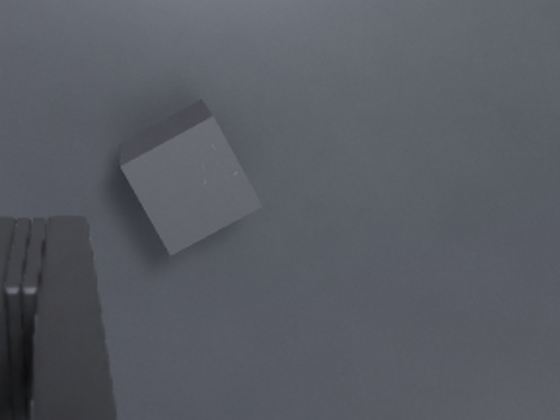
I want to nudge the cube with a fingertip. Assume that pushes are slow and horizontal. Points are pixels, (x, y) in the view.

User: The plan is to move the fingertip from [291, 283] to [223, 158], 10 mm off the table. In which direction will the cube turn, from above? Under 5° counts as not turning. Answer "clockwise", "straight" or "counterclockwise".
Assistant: counterclockwise

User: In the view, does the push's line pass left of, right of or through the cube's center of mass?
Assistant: Right of it

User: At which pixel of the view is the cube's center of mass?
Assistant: [186, 173]

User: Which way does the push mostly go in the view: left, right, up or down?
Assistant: up
